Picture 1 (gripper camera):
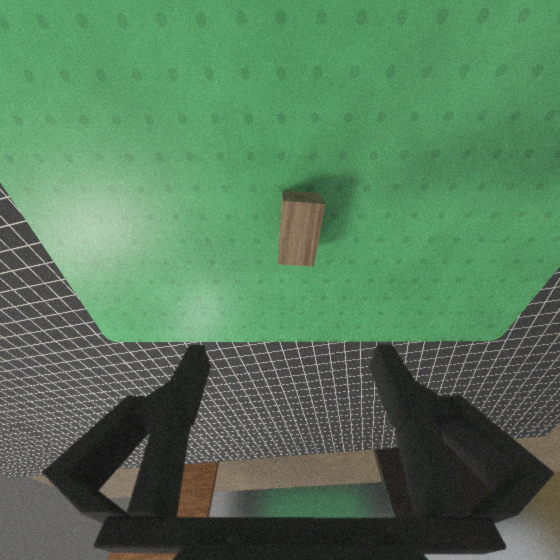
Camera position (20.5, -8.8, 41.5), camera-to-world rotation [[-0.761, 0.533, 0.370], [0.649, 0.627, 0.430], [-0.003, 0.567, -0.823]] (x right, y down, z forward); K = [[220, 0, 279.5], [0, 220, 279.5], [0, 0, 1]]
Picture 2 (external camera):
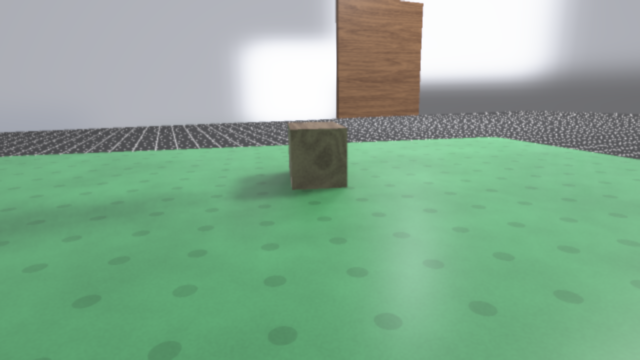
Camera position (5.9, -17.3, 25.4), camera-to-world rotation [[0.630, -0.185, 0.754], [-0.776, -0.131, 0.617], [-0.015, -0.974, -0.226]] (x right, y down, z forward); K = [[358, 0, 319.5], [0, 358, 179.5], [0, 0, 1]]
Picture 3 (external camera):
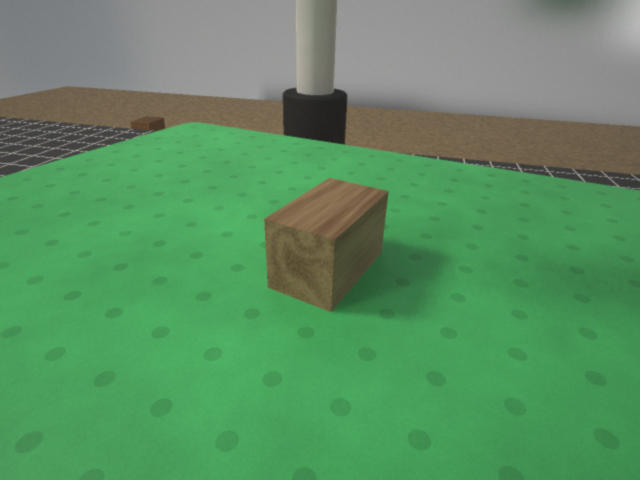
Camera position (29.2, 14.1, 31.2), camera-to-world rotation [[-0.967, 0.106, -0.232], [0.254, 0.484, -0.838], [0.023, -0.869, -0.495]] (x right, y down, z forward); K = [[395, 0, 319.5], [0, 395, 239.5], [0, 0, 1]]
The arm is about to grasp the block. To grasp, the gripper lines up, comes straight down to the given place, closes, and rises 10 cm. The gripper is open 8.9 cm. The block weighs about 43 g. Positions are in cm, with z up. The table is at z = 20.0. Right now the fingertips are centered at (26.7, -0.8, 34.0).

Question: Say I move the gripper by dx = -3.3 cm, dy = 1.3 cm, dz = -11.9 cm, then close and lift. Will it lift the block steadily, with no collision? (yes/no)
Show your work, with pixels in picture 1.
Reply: Open fingertips: (274, 242) and (367, 242)
Their height above the table: 2.1 cm
Way in: clear.
The fingers overlap it by 1.5 cm from their tips.
Width at the pads: 3.6 cm
Once gripped, the pads press on it about 5° from head-on.
Weight: about 43 g
Center of mass: (298, 228), 1.3 cm horizontally from the middle of where it's gripped
The pads can hold that.
Answer: yes

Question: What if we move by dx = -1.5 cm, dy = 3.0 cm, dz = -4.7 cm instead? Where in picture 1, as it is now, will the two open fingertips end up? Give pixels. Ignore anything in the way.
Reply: (269, 314) and (387, 313)

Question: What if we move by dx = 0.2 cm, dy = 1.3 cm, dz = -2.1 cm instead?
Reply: (230, 340) and (368, 339)

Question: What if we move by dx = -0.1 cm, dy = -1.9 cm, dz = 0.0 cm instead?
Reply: (179, 338) and (356, 338)

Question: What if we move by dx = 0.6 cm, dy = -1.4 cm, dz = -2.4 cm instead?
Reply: (194, 315) and (339, 314)

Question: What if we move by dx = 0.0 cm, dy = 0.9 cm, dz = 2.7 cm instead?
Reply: (206, 415) and (401, 415)

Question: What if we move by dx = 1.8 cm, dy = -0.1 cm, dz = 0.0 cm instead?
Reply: (186, 367) and (343, 367)

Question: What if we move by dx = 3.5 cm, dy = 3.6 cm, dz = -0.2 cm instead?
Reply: (217, 400) and (349, 400)
